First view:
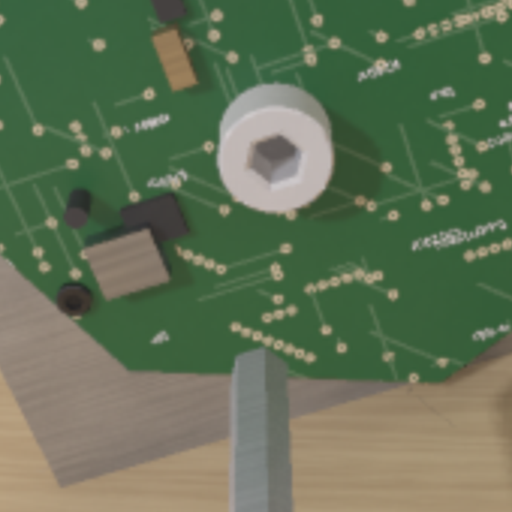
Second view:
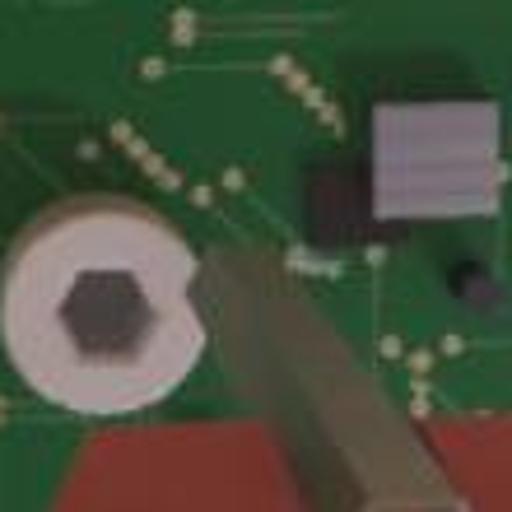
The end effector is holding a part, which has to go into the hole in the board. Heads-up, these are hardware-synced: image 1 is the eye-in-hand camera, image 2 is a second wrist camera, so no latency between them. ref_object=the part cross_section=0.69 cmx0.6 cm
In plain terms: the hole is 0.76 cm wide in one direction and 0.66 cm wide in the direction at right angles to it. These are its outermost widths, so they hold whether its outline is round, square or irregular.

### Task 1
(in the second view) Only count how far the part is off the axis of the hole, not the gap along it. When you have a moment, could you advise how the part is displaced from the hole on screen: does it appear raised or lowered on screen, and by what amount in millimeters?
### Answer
Raised, 9.1 mm

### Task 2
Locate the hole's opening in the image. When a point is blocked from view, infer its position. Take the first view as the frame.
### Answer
(276, 161)

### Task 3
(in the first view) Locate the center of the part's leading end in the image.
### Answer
(258, 369)

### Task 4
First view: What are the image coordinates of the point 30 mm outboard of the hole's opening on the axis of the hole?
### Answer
(280, 263)

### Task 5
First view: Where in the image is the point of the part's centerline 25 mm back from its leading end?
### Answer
(260, 499)

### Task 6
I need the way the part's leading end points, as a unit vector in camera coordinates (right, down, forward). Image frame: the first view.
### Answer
[-0.05, -0.46, 0.89]

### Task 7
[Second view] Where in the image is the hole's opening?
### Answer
(105, 313)

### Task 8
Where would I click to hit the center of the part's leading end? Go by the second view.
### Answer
(239, 288)

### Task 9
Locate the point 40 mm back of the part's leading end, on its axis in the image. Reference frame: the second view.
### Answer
(343, 460)

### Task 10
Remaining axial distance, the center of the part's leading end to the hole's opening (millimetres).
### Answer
37.0 mm

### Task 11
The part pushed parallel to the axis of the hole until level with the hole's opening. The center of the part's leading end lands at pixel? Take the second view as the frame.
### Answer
(182, 196)

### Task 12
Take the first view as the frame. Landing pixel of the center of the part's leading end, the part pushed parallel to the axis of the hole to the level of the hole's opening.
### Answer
(257, 229)

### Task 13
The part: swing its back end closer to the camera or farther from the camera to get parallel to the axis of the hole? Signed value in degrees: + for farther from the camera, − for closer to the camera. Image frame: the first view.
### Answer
0
